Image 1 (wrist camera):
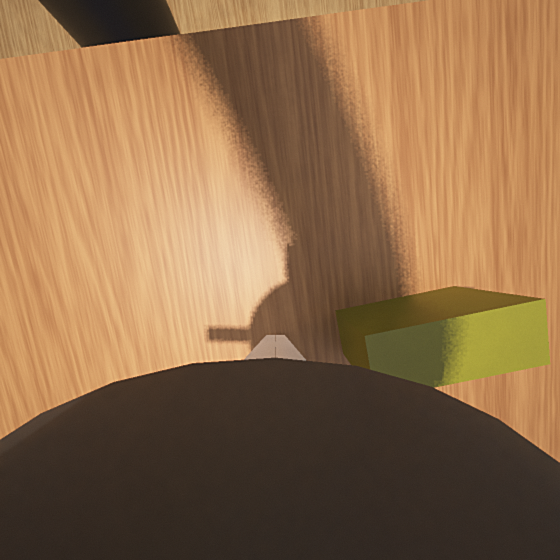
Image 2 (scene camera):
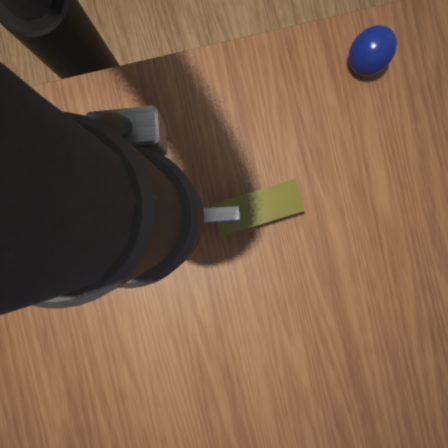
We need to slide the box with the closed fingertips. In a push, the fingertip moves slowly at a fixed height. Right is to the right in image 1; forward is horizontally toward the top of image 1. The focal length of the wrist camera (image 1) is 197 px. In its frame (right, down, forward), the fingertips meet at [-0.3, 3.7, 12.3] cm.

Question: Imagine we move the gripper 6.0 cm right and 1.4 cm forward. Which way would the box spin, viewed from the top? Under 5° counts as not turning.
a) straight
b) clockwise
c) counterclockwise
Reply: b
